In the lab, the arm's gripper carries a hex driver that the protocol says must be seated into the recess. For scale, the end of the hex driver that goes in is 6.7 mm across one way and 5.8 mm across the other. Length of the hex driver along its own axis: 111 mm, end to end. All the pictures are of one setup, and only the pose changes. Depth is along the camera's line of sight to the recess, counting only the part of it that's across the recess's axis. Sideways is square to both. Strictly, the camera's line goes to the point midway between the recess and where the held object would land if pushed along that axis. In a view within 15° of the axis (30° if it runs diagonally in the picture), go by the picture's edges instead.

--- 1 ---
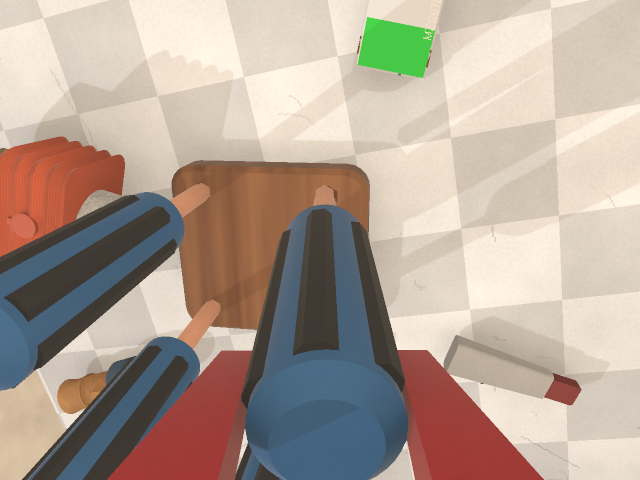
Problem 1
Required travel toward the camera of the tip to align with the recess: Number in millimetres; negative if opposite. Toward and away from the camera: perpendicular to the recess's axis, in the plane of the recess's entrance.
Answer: -2

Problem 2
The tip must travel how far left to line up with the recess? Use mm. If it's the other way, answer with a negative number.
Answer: -1

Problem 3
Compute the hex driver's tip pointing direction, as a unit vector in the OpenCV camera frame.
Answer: [0.00, -0.36, 0.93]

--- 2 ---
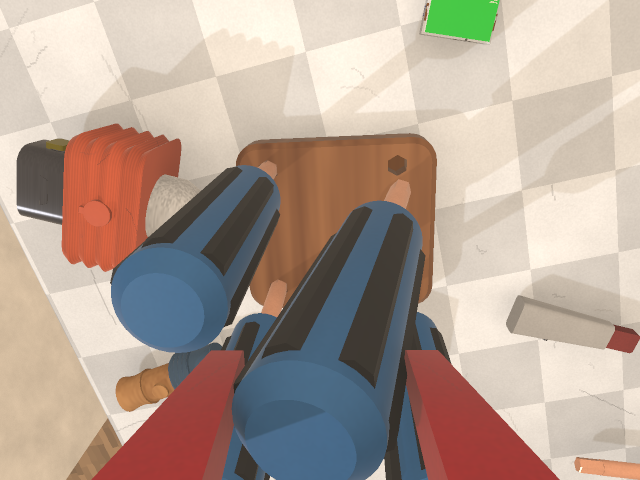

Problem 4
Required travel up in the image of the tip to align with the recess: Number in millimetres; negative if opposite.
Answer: 4

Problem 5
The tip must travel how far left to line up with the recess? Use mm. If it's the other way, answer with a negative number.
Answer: 0

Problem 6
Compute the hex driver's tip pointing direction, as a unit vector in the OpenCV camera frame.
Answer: [0.25, -0.38, 0.89]

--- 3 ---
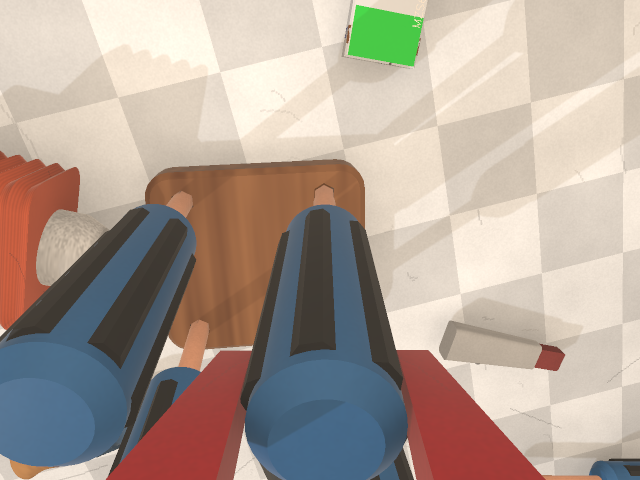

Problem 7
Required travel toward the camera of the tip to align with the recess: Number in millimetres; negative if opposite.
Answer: 0

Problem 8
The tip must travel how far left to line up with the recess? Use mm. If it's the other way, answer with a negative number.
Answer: 0

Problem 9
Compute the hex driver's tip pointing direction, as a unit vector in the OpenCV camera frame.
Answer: [0.00, -0.36, 0.93]

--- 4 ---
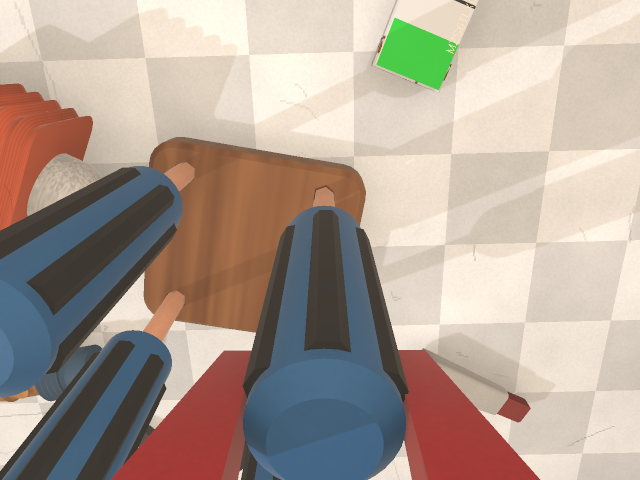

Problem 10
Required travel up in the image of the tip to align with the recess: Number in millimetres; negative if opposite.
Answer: 0

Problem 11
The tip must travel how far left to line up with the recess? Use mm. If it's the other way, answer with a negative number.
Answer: 0

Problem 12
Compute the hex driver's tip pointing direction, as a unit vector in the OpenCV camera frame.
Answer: [0.00, -0.36, 0.93]

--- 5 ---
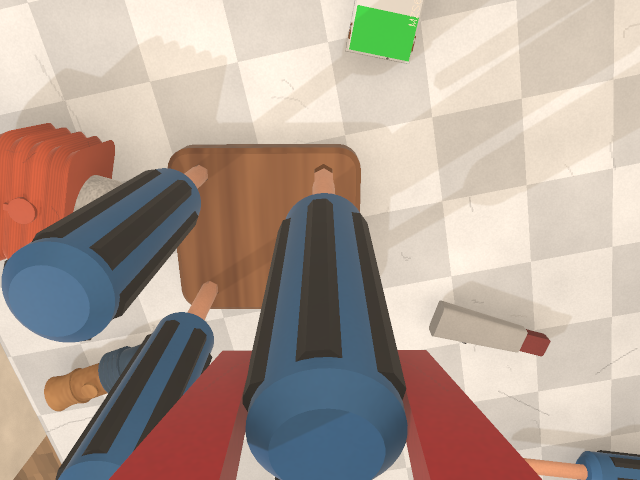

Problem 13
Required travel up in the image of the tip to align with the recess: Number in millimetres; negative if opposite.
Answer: -3

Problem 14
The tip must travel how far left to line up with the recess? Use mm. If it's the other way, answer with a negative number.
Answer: 0

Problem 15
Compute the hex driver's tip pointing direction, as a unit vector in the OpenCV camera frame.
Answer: [0.00, -0.42, 0.91]

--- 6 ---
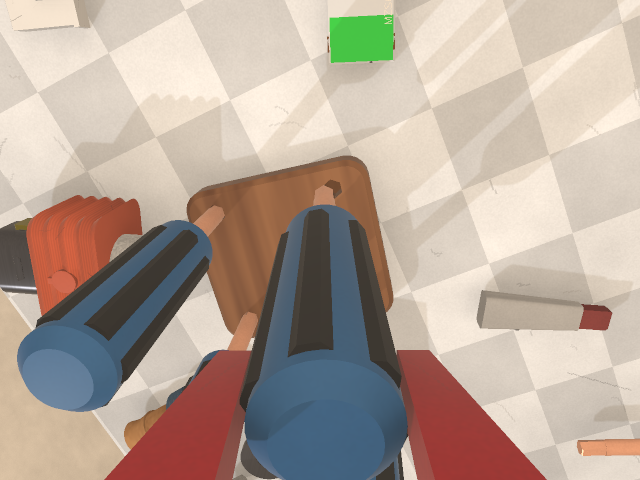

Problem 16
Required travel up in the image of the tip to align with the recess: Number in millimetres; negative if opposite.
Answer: -3

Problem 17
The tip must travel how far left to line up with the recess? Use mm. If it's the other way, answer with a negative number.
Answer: -2

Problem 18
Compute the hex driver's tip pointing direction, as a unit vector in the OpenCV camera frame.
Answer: [0.00, -0.36, 0.93]
